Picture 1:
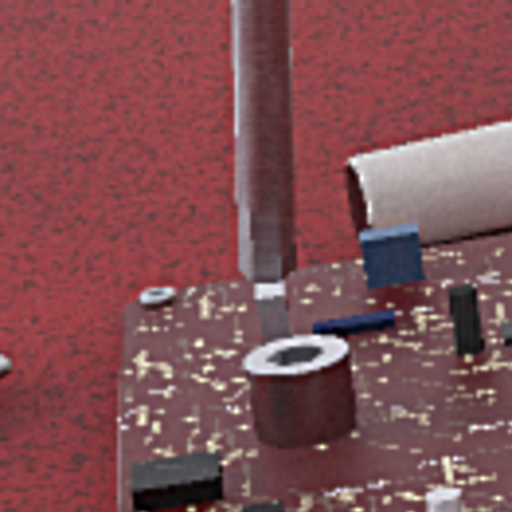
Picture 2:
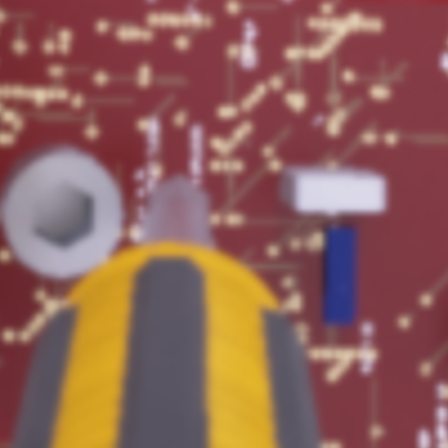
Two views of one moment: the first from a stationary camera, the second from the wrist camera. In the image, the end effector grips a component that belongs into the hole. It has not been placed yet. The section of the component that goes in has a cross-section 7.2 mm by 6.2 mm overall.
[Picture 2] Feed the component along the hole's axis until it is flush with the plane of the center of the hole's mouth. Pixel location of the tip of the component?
(166, 197)

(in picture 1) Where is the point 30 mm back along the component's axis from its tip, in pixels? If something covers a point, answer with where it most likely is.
(262, 48)

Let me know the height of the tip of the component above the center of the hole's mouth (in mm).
7 mm

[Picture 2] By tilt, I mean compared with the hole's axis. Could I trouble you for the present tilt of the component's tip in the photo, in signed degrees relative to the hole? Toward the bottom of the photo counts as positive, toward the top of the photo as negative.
-7°

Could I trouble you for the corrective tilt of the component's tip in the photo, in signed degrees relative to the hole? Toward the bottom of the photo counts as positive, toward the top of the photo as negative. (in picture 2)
+7°

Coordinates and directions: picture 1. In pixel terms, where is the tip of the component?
(268, 272)

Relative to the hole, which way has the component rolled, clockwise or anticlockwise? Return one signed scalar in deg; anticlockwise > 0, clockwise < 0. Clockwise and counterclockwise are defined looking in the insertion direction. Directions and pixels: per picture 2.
-5

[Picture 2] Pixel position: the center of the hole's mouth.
(63, 215)

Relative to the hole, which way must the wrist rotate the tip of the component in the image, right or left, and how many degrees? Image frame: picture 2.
Left, 10 degrees

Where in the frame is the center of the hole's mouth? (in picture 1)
(295, 355)

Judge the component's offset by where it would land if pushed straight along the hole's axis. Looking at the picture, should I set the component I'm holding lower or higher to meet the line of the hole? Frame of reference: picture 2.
lower

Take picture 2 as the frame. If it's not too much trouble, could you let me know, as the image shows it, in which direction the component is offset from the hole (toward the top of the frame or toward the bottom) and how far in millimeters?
Toward the top of the frame, 2 mm

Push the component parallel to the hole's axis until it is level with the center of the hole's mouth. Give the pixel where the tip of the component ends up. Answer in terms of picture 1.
(276, 327)

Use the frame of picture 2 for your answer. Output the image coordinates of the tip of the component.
(177, 207)
